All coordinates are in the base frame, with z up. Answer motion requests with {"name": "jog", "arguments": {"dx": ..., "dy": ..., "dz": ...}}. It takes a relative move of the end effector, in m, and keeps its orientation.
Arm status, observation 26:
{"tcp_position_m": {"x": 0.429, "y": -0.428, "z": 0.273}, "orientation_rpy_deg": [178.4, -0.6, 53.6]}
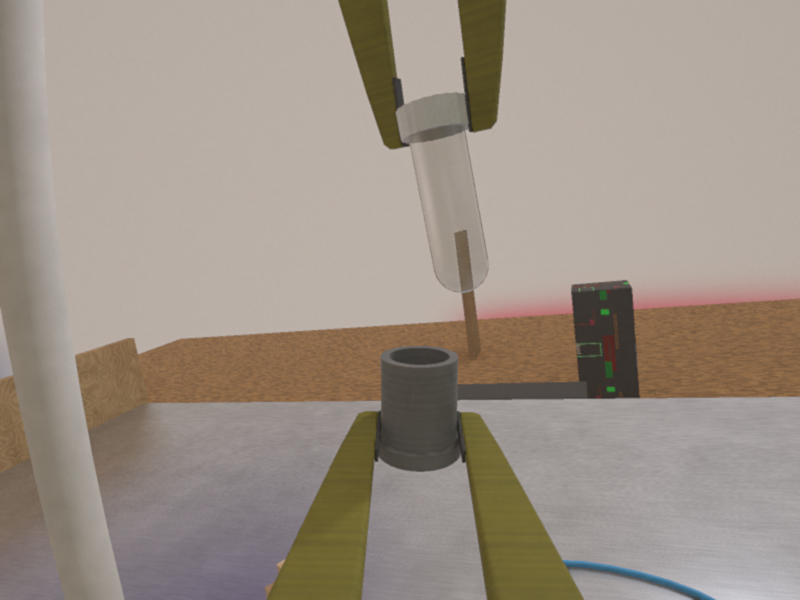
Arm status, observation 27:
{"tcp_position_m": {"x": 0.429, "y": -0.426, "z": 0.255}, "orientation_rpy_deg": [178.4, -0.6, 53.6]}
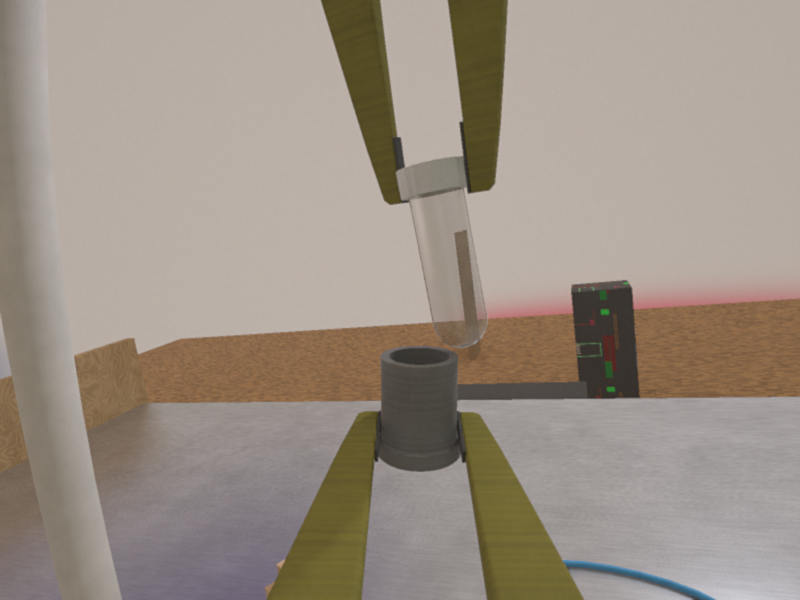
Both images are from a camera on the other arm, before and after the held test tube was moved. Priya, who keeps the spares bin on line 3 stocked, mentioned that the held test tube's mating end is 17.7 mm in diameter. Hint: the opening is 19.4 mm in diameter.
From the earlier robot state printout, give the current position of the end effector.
{"x": 0.429, "y": -0.426, "z": 0.255}
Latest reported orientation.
[178.4, -0.6, 53.6]
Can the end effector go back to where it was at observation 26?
{"name": "jog", "arguments": {"dx": 0.000, "dy": -0.002, "dz": 0.018}}
